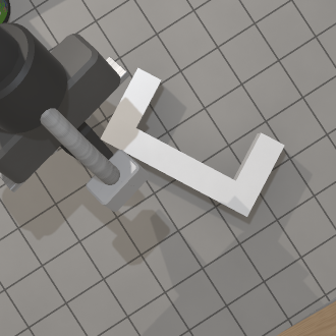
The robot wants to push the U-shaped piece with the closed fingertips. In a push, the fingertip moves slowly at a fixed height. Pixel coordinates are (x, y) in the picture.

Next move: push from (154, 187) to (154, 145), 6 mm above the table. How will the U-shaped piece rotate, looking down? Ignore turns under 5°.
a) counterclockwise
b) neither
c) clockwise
c
